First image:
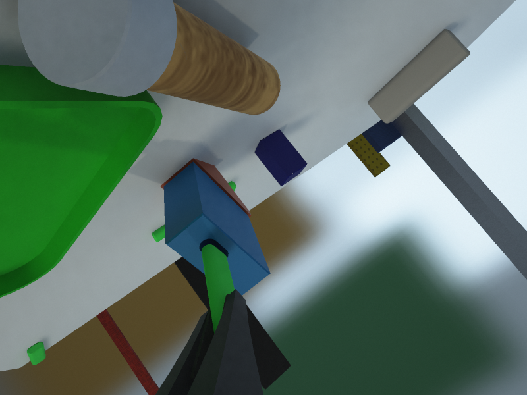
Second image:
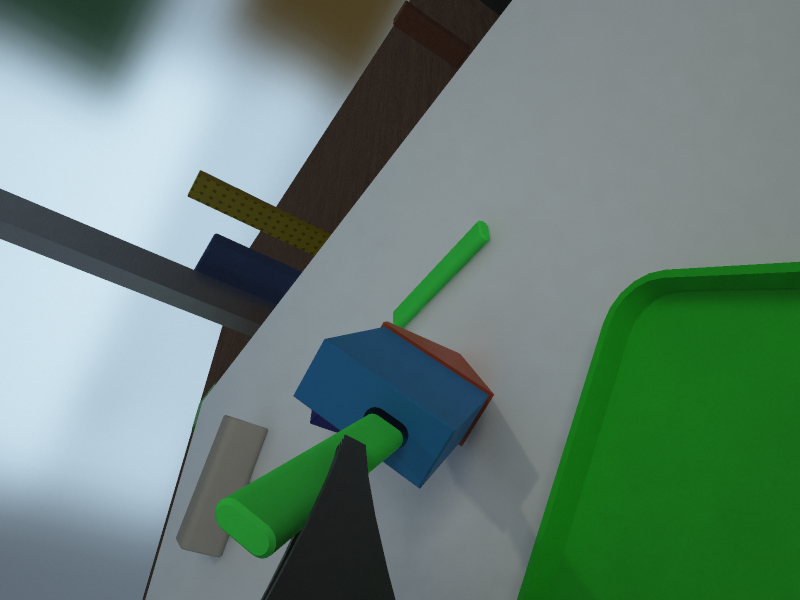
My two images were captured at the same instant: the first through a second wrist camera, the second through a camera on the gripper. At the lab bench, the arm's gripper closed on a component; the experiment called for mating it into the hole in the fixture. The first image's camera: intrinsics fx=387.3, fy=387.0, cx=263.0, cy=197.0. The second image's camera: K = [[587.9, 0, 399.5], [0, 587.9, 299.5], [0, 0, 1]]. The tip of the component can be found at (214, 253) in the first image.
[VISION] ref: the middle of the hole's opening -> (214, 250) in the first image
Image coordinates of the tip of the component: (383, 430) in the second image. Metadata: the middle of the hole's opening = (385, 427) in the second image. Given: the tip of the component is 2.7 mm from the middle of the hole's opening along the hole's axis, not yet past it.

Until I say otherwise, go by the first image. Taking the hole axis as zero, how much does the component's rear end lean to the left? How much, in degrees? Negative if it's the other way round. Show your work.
Tip at (214, 253)
30 mm back along its center line: (223, 299)
If it were straight, that would be at (223, 299)
The difference has a component of 0.1 px to the left
At about 2.6 px/mm, that's 0.1 / 2.6 = 0.0 mm
Its rear end leans asin(0.0 / 30) = 0° that way
Final answer: 0
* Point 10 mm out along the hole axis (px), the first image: (216, 264)
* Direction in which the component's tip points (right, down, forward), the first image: [-0.23, -0.47, 0.85]
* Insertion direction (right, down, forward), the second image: [0.32, -0.03, 0.95]
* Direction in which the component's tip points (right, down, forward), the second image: [0.31, -0.03, 0.95]
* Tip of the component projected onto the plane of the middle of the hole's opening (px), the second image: (386, 428)
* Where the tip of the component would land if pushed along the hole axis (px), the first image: (213, 250)
